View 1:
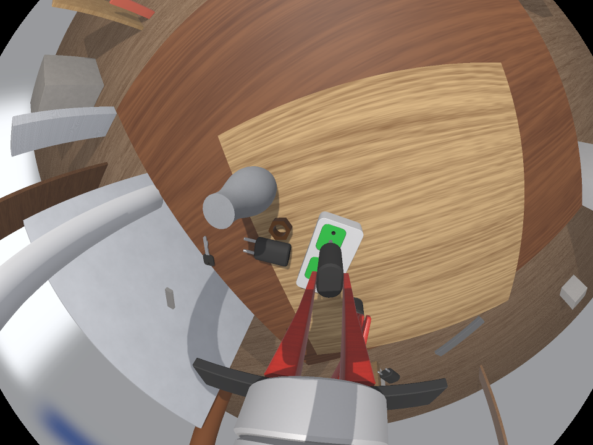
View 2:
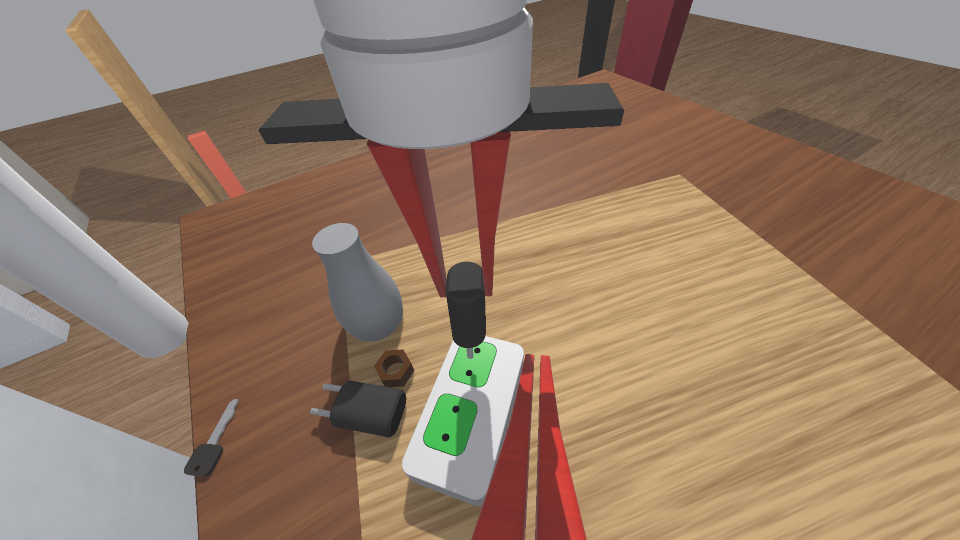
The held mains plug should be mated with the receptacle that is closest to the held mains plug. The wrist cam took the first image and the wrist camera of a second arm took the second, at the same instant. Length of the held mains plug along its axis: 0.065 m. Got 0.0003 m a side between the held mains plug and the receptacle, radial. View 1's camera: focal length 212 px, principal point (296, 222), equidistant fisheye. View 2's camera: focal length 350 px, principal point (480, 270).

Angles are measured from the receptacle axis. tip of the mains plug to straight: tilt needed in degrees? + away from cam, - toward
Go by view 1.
-5°
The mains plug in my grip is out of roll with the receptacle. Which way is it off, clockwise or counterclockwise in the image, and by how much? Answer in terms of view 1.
Counterclockwise, by 17°.
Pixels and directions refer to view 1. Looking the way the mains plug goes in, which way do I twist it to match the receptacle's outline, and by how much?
Clockwise, 17°
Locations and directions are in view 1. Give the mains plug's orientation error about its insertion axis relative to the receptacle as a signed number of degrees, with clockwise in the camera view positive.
-17°
